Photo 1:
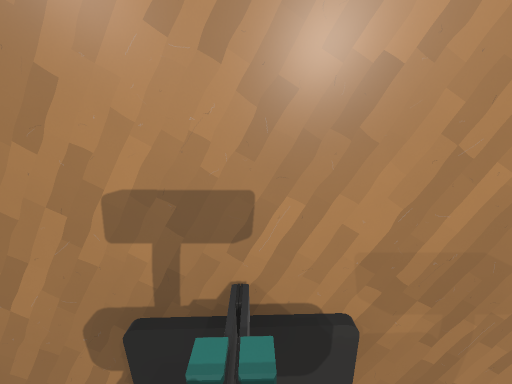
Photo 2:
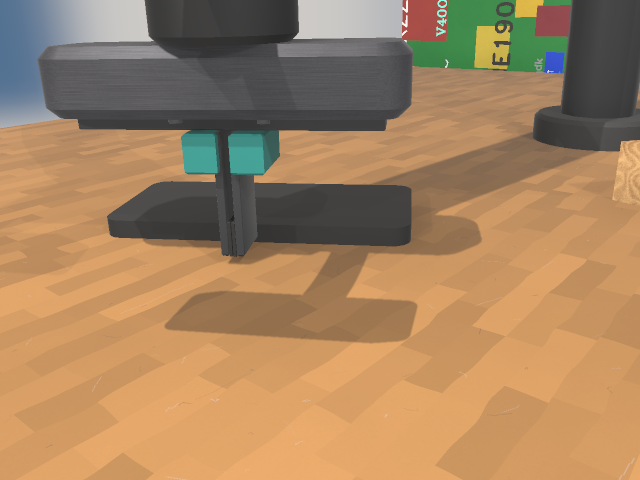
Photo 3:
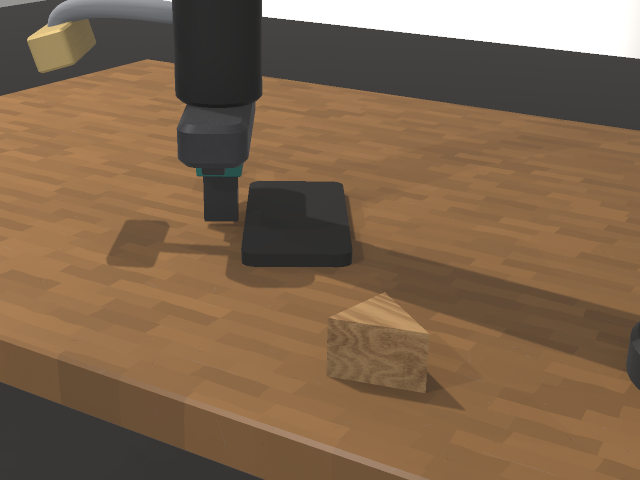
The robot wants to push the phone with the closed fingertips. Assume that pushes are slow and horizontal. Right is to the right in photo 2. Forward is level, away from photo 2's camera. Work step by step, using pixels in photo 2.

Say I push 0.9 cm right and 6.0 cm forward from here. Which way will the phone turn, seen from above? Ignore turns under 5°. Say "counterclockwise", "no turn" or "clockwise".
Center of mass: [267, 209]
Path: [240, 246] to [270, 204]
Looking along the push, its line passes 0.1 cm left of the center of mass.
That leaves almost no lever to turn it.
Answer: no turn
